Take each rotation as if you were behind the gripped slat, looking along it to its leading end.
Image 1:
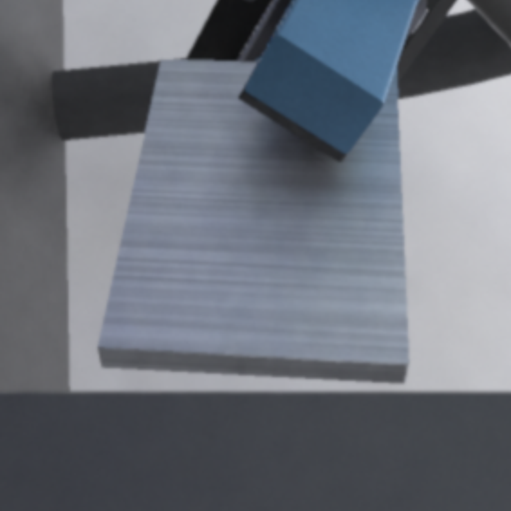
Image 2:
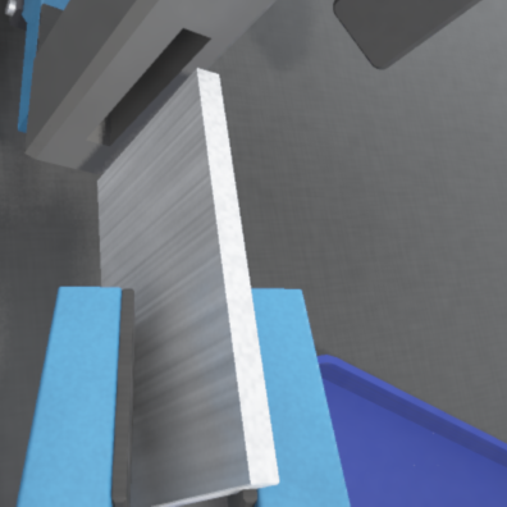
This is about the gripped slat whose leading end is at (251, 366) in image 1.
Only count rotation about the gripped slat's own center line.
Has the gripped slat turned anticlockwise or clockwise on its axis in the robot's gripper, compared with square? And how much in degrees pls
clockwise, 28°
